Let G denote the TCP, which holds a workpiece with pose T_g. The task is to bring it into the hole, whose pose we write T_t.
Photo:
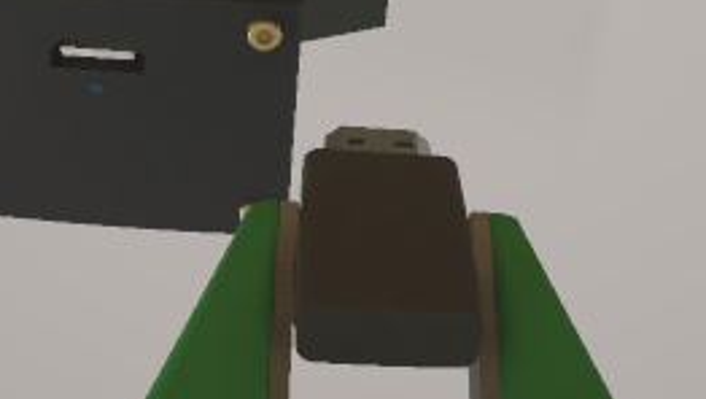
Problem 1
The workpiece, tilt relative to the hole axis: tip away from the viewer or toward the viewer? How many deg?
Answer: 3 deg away

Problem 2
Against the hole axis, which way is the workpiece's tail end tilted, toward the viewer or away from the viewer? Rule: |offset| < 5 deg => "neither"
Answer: neither

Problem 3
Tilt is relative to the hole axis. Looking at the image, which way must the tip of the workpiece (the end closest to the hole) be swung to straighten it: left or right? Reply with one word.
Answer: left

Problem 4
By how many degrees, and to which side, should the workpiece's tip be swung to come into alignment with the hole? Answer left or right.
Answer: 4 degrees, left

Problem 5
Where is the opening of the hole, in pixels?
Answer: [96, 55]

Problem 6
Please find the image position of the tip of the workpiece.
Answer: [376, 141]

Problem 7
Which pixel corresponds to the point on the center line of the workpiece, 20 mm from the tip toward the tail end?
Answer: [382, 225]

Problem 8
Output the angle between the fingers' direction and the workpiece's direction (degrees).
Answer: 25

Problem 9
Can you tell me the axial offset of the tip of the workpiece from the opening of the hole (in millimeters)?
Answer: 20.6

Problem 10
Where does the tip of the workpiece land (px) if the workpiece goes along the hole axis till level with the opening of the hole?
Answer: [363, 67]

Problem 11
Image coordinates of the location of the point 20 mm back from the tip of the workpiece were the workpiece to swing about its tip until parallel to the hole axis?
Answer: [393, 233]
